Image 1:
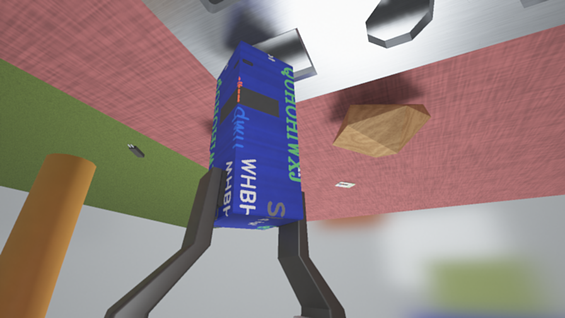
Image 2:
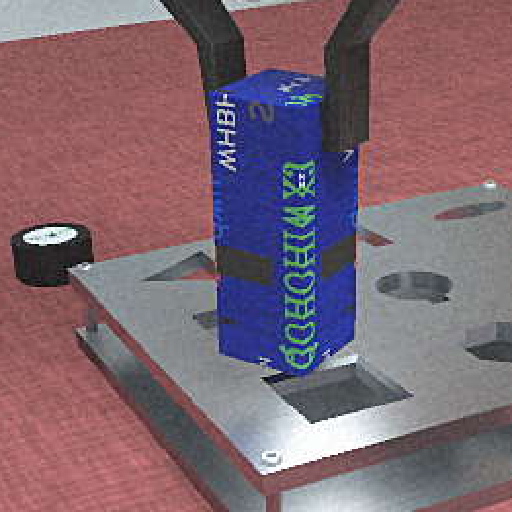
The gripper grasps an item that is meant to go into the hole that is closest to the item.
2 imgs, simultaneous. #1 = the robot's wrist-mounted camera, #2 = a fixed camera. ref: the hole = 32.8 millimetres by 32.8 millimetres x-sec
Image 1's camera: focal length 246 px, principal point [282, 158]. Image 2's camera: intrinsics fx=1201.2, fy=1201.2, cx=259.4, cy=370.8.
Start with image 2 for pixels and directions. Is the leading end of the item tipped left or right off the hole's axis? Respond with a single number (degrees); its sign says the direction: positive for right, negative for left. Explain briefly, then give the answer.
Leading end at [287, 346]
50 mm back along its center line: [285, 200]
If it were straight, that would be at [280, 198]
The difference has a component of 5.3 px right
At about 3.28 px/mm, that's 5.3 / 3.28 = 1.6 mm
Its tail end leans asin(1.6 / 50) = 2° that way, so its leading end points left
So: -2

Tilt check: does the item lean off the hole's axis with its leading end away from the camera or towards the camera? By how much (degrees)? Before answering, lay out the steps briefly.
Leading end at [287, 346]
50 mm back along its center line: [285, 200]
If it were straight, that would be at [280, 198]
The difference has a component of 1.9 px towards the camera
At about 1.02 px/mm, that's 1.9 / 1.02 = 1.9 mm
Its tail end leans asin(1.9 / 50) = 2° that way, so its leading end points away from the camera
So: away, 2 degrees

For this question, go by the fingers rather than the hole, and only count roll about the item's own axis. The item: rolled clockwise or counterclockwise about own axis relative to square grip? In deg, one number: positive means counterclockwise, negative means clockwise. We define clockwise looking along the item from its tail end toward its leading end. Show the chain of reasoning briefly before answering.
Across its leading end, its midline runs from [248, 335] to [328, 358]
Square in the fingers, that would run from [248, 335] to [328, 358]
So it's rolled about 0°
So: 0

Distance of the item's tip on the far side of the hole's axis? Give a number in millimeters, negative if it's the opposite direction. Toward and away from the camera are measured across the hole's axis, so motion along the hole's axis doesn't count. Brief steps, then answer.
Image 2: leading end at [287, 346], hole at [335, 387]
Image 1: leading end at [254, 72], hole at [280, 63]
Let g be the gap along the axis, d the offset away from image 2's camera, and s the offset to the right in image 2
s ≈ -15.1 mm
In image 2 it looks 13.4 mm out along the axis: 0.89 g + 0.45 d + 0.01 s = 13.4
In image 1 it looks 4.6 mm out along the axis: 0.68 g - 0.74 d + 0.02 s = 4.6
Solving: g = 12.7 mm, d = 5.0 mm
So: 5.0

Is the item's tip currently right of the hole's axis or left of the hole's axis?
left

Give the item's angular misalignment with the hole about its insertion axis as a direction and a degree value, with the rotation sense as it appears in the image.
anticlockwise 31 deg

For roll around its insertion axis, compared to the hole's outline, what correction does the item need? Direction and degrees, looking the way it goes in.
Clockwise 31°
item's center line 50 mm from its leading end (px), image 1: [252, 150]
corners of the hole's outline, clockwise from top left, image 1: [243, 52], [295, 31], [314, 73], [268, 88]
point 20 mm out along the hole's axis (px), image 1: [280, 88]
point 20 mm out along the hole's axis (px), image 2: [334, 330]
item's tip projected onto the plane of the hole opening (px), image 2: [289, 381]
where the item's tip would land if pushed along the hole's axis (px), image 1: [255, 56]

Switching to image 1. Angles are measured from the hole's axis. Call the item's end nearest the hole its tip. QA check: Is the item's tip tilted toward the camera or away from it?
The tip is tilted 2° toward the camera.

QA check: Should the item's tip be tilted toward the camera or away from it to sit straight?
The tip should be tilted 2° away from the camera.
